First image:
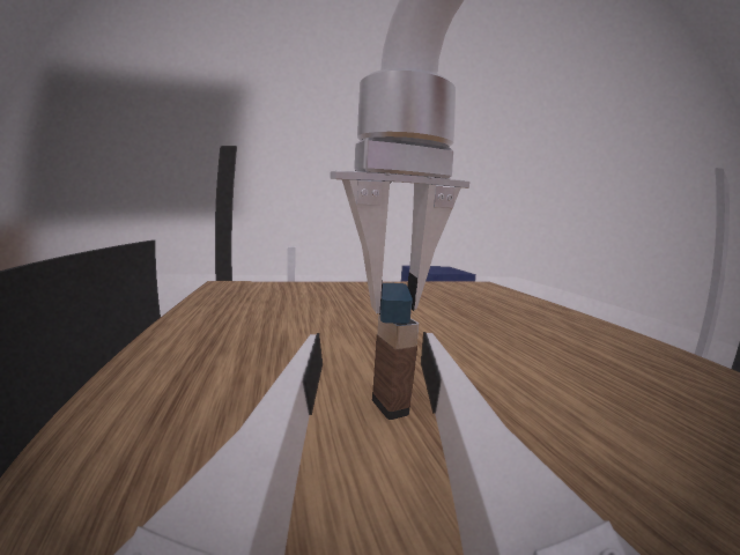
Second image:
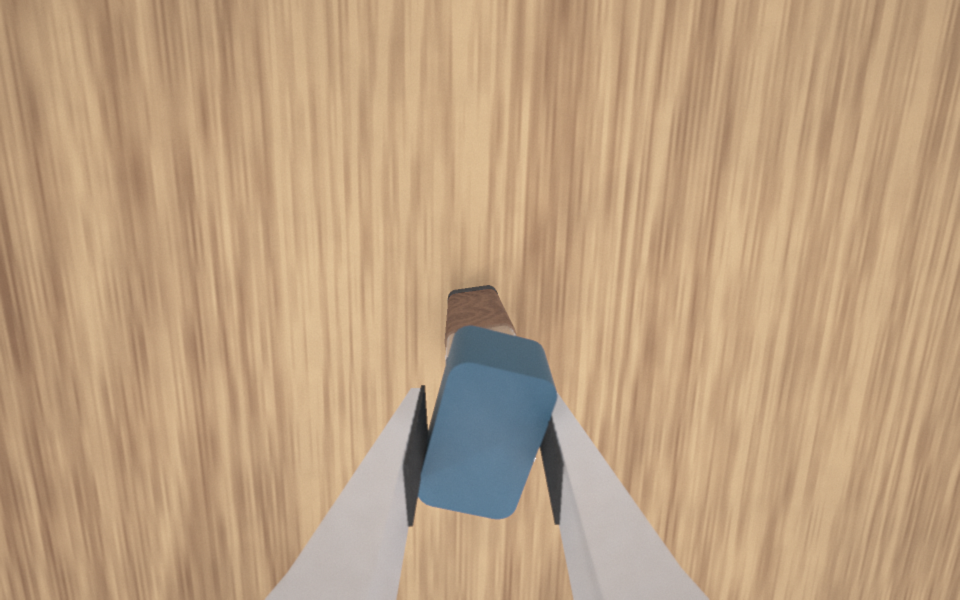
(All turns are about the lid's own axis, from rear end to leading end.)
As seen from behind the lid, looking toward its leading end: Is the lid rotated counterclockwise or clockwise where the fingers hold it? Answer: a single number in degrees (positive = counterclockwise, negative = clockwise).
-16

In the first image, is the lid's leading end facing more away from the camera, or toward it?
Away

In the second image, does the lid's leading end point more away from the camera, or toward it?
Away

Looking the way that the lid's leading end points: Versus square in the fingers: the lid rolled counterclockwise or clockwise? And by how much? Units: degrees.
16 deg clockwise
